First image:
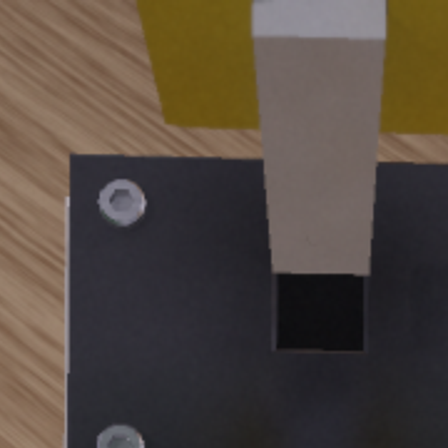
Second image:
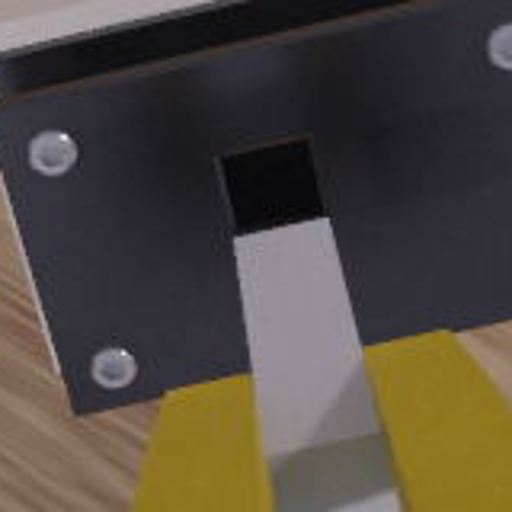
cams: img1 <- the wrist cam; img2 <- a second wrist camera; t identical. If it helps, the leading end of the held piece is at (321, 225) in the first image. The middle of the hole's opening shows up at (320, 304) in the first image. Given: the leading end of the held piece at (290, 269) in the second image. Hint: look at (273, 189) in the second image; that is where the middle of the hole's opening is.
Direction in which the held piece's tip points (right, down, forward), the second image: [-0.03, -0.45, 0.90]
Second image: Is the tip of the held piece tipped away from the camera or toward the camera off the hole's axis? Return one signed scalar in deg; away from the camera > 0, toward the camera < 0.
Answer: 0
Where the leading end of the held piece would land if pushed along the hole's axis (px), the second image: (273, 189)
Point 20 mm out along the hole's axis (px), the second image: (293, 282)
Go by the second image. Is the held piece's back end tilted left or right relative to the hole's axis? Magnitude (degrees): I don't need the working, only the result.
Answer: 0 degrees
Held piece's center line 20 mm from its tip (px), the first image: (320, 105)
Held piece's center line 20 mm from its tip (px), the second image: (312, 381)
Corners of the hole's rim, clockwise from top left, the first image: (276, 260), (364, 262), (363, 349), (276, 347)
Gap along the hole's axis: 17.4 mm
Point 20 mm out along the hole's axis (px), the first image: (321, 212)
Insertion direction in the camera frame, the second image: [-0.04, -0.44, 0.90]
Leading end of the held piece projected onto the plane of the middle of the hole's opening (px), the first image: (320, 304)
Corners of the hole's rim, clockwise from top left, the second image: (219, 159), (308, 139), (325, 219), (238, 239)
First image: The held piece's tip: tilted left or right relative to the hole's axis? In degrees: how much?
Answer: 0 degrees
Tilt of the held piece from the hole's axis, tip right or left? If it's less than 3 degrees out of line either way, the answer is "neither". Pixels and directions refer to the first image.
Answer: neither
